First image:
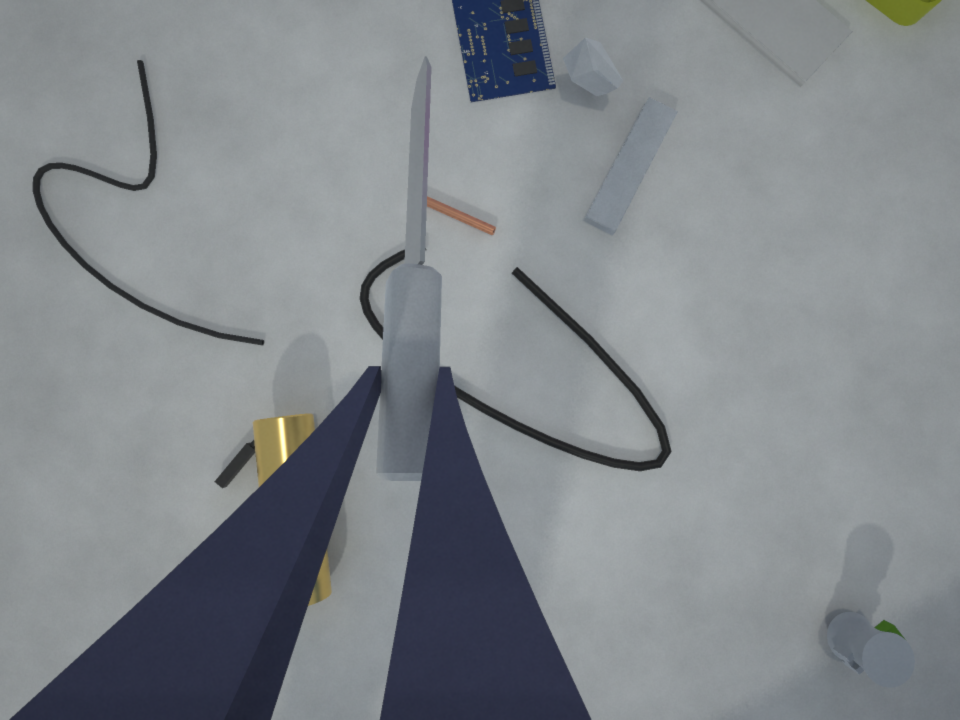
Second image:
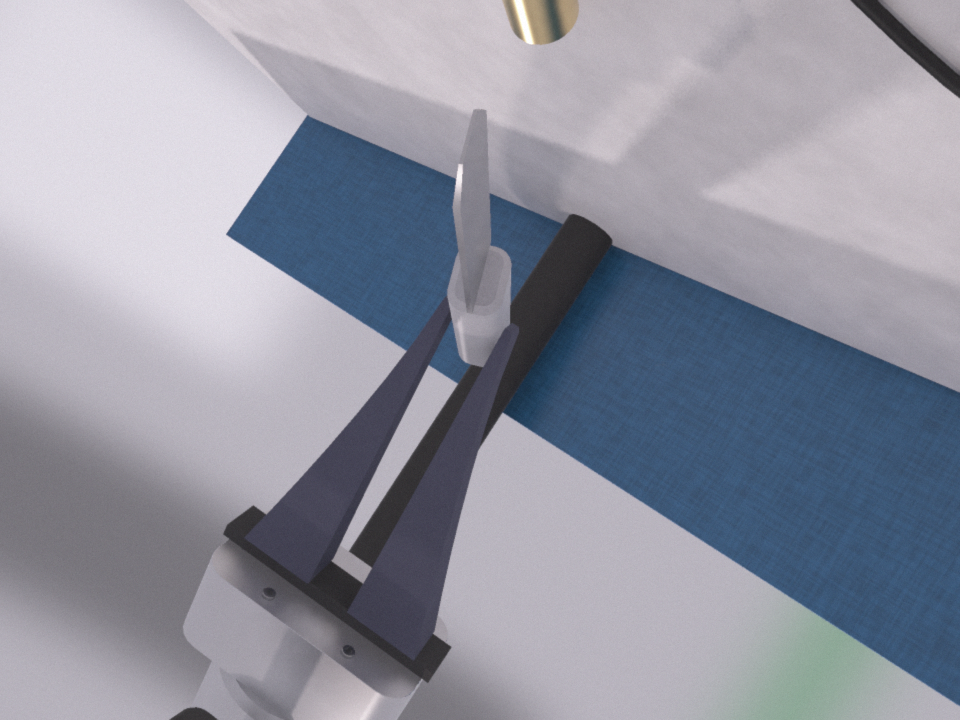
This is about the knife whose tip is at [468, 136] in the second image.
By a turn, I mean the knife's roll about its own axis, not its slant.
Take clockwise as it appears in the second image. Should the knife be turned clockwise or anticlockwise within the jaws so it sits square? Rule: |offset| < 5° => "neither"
clockwise

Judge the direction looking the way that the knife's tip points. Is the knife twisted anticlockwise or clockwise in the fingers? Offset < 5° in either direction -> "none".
clockwise
